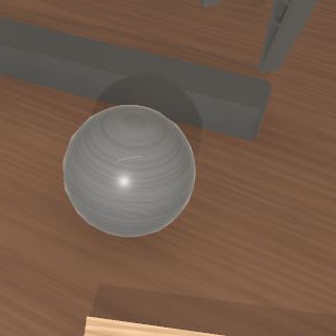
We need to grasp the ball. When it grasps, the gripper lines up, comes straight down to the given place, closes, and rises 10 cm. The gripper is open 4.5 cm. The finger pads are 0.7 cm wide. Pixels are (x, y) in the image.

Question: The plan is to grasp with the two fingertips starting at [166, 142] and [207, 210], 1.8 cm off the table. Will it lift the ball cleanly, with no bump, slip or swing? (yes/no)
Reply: no
